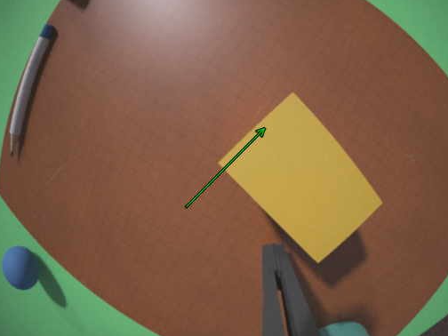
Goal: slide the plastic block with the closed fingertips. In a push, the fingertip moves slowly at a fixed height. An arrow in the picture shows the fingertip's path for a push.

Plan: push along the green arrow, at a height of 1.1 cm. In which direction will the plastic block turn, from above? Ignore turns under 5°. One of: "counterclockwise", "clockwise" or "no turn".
clockwise
